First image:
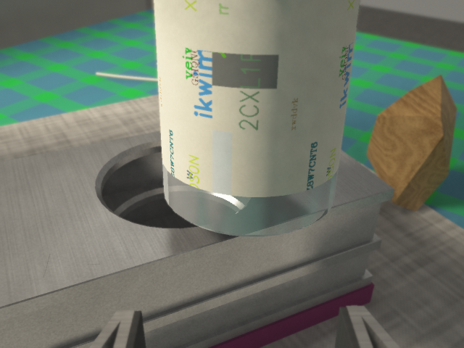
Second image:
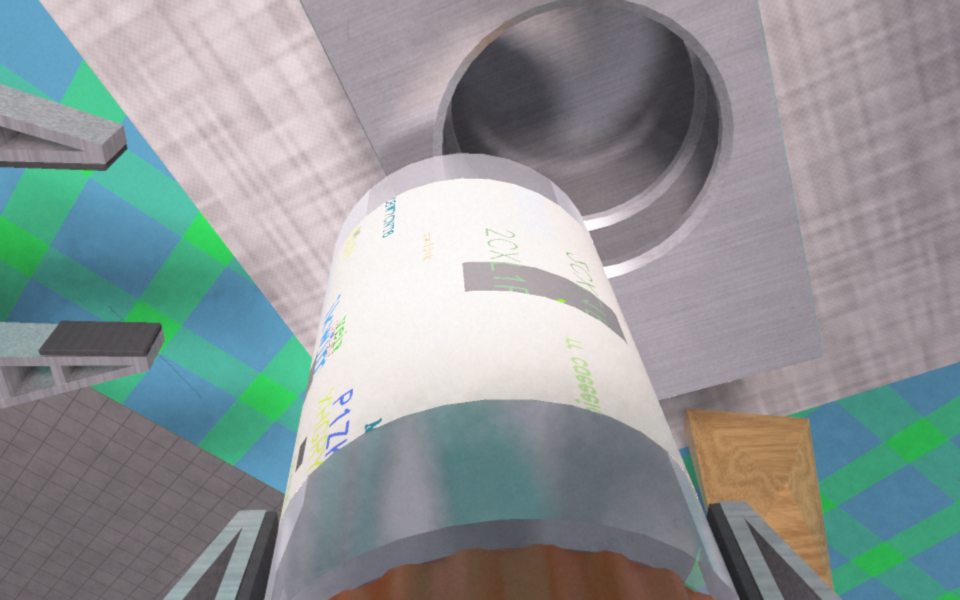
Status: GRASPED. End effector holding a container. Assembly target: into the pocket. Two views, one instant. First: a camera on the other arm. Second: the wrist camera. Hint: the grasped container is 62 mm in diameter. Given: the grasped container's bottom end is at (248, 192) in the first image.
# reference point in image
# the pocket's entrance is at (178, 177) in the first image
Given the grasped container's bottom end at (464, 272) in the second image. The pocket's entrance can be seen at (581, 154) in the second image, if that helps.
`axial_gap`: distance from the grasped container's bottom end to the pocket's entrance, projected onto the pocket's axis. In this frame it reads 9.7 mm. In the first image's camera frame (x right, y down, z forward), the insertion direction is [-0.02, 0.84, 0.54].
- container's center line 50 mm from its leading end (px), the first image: (253, 57)
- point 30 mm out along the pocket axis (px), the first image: (176, 112)
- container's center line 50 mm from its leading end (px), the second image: (477, 411)
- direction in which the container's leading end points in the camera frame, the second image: [-0.07, -0.54, 0.84]
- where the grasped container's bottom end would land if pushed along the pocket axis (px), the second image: (466, 252)
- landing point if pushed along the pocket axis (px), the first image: (247, 213)

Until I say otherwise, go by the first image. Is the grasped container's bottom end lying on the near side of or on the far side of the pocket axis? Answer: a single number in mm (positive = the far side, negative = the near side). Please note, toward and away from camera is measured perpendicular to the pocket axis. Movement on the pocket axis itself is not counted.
-26

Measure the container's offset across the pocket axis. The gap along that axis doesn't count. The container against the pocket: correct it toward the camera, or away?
away

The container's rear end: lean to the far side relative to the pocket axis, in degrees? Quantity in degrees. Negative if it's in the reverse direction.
6

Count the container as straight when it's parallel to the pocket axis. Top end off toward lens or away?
away
